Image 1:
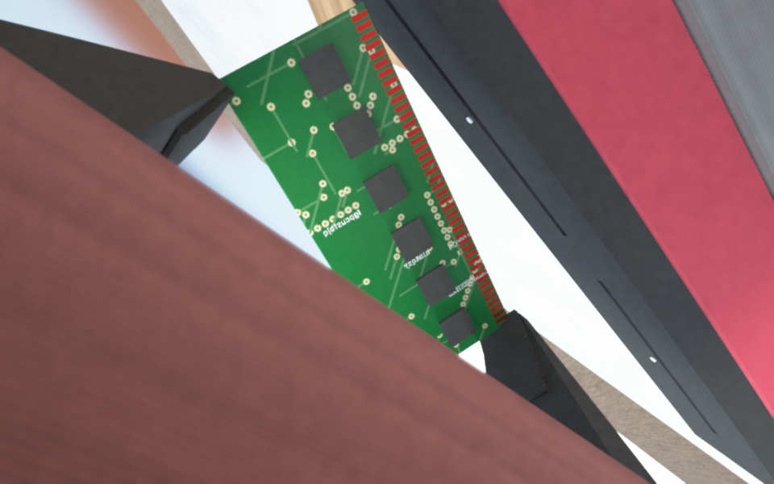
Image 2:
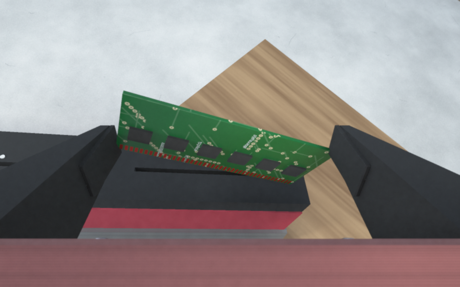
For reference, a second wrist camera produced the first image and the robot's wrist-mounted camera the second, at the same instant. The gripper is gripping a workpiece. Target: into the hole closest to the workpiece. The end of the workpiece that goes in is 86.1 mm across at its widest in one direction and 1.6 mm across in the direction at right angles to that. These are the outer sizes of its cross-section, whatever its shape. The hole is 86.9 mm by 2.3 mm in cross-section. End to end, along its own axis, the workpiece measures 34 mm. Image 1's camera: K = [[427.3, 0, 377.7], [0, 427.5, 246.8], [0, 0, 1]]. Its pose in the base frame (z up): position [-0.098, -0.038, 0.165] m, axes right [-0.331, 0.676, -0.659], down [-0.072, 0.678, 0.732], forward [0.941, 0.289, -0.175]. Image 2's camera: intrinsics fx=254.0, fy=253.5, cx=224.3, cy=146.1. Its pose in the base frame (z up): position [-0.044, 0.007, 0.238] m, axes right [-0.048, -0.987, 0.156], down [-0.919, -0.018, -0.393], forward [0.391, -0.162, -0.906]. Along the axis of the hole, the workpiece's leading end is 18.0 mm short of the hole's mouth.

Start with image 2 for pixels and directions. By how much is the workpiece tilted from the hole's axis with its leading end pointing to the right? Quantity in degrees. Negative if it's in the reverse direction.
-14
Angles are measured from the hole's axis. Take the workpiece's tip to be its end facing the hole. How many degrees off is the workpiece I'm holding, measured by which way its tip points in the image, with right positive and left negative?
-14°
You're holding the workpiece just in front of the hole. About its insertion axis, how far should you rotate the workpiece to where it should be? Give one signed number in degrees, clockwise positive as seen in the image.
-2°
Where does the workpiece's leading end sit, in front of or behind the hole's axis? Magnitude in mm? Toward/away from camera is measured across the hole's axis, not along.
7.9 mm in front
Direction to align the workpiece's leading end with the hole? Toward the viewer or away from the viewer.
away
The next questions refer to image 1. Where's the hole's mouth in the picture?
(476, 118)
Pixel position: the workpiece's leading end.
(446, 184)
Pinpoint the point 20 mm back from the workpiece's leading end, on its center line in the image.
(376, 226)
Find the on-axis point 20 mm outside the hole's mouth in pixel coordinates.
(420, 174)
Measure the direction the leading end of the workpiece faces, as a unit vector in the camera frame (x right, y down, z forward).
[0.85, -0.52, 0.11]
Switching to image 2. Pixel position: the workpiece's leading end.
(213, 167)
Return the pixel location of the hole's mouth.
(217, 172)
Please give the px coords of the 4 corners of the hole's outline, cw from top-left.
(137, 167), (290, 173), (290, 177), (136, 171)
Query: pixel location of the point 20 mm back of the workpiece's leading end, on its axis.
(230, 145)
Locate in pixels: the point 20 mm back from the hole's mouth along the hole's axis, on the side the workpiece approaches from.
(222, 152)
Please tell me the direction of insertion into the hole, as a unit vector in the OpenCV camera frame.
[-0.15, 0.57, 0.81]
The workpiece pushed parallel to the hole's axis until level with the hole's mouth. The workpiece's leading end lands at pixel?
(209, 184)
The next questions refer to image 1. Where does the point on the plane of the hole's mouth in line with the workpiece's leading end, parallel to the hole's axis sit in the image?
(500, 131)
